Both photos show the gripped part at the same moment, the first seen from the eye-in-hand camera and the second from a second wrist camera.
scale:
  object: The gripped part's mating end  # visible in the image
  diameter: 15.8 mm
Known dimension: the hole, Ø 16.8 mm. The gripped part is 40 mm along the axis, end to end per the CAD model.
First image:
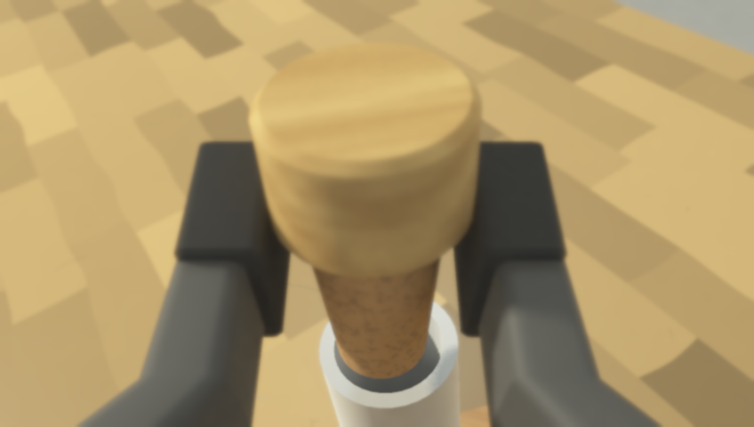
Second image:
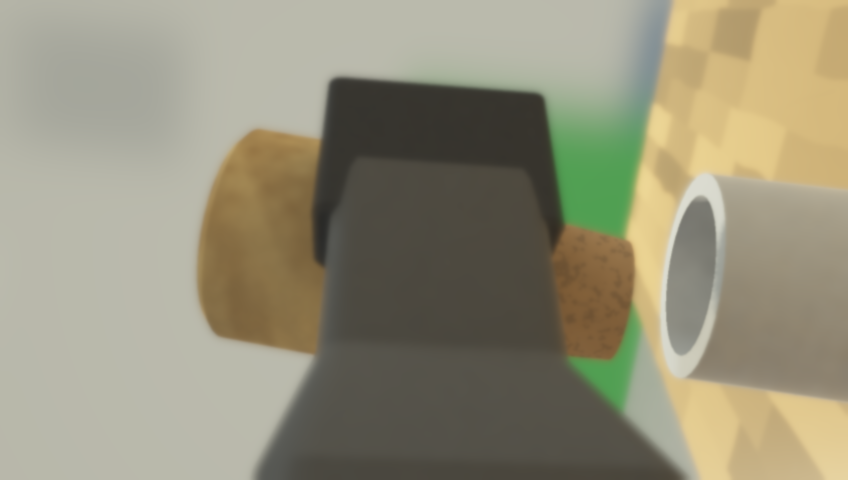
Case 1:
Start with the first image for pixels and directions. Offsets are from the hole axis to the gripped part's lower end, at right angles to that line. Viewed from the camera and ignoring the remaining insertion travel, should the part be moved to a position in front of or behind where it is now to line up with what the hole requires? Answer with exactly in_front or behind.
behind

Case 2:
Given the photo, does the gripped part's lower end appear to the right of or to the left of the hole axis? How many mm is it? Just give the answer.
0.8 mm left

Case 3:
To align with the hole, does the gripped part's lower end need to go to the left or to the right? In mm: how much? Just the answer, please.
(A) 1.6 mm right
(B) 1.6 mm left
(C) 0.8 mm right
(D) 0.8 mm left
C

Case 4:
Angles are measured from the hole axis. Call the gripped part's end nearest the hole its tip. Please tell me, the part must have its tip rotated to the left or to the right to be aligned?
To the right.

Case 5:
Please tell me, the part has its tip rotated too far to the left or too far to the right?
Too far to the left.

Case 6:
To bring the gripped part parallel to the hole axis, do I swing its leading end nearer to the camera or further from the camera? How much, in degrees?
0°

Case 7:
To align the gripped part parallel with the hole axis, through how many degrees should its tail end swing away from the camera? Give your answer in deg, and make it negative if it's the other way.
0
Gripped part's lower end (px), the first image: [382, 339]
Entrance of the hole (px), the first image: [388, 343]
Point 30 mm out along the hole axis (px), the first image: [364, 199]
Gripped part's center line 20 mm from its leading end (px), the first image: [374, 239]
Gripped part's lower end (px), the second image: [617, 299]
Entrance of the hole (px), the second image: [688, 275]
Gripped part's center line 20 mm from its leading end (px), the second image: [423, 265]
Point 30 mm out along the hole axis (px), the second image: [404, 237]
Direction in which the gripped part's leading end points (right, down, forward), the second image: [0.98, 0.17, -0.06]
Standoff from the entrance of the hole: 7.3 mm
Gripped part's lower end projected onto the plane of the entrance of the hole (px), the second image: [690, 310]
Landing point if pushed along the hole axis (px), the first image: [387, 367]
